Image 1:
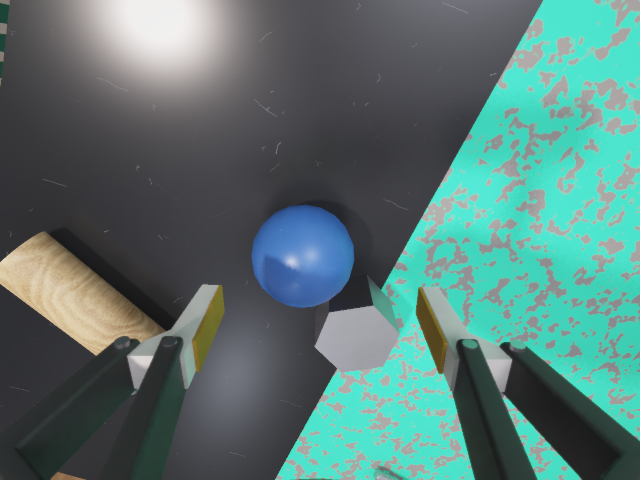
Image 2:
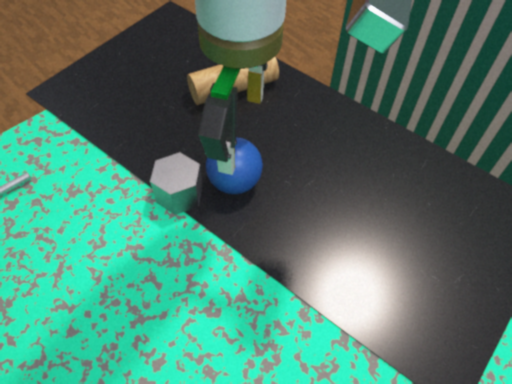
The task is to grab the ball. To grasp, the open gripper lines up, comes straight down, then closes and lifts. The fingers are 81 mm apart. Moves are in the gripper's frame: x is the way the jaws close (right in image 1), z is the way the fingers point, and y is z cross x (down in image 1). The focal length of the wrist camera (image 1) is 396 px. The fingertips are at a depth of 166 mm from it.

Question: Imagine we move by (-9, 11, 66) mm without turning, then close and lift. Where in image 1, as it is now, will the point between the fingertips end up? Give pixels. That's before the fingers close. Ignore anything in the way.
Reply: (305, 257)

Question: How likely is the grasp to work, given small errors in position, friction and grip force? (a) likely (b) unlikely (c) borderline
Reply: a
